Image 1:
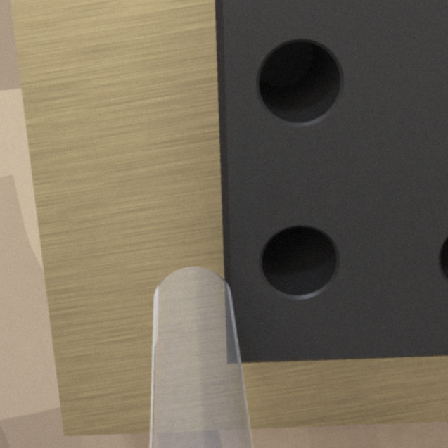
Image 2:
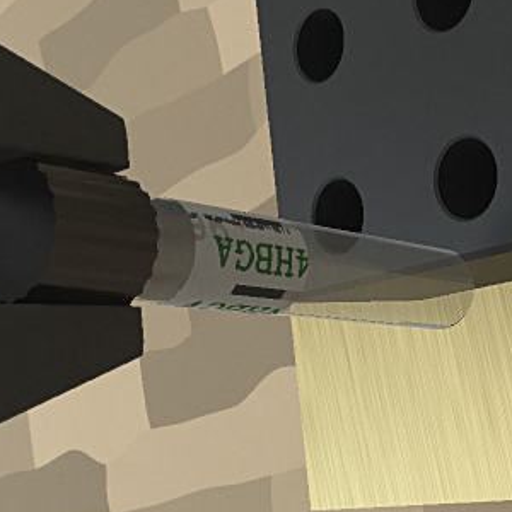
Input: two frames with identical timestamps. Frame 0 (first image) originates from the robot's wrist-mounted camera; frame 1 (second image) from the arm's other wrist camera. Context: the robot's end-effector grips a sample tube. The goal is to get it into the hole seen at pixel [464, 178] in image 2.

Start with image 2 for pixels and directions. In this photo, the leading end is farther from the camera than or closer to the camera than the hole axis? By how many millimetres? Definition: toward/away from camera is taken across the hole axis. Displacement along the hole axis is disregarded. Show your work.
Image 2: leading end at (444, 289), hole at (464, 178)
Image 1: leading end at (192, 295), hole at (299, 263)
Let g be the gap along the axis, d the offset away from image 2's camera, and s the offset downward in image 2
s ≈ 17.0 mm
In image 2 it looks 1.7 mm out along the axis: 0.68 g + 0.73 d - 0.05 s = 1.7
In image 1 it looks 0.8 mm out along the axis: 0.43 g - 0.81 d - 0.39 s = 0.8
Solving: g = 8.7 mm, d = -4.6 mm
Answer: Closer, 4.6 mm
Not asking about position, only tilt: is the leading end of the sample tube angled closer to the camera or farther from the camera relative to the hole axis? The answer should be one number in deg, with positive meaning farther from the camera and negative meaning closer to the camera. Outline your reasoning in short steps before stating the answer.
Leading end at (444, 289)
50 mm back along its center line: (193, 255)
If it were straight, that would be at (154, 293)
The difference has a component of 33.3 px closer to the camera
At about 4.93 px/mm, that's 33.3 / 4.93 = 6.8 mm
Its back end leans asin(6.8 / 50) = 8° that way, so its leading end points farther from the camera
Answer: 8
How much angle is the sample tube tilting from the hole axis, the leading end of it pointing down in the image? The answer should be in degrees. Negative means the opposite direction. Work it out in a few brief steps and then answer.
Leading end at (444, 289)
50 mm back along its center line: (193, 255)
If it were straight, that would be at (154, 293)
The difference has a component of 40.6 px up in the image
At about 8.51 px/mm, that's 40.6 / 8.51 = 4.8 mm
Its back end leans asin(4.8 / 50) = 6° that way, so its leading end points down in the image
Answer: 6
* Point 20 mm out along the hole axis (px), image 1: (315, 324)
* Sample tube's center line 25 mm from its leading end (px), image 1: (199, 418)
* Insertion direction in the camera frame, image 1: [-0.03, -0.30, 0.95]
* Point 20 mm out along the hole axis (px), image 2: (370, 170)
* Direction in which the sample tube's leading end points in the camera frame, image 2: [0.57, 0.07, 0.82]
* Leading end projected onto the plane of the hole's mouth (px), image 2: (482, 289)
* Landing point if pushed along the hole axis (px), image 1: (194, 271)
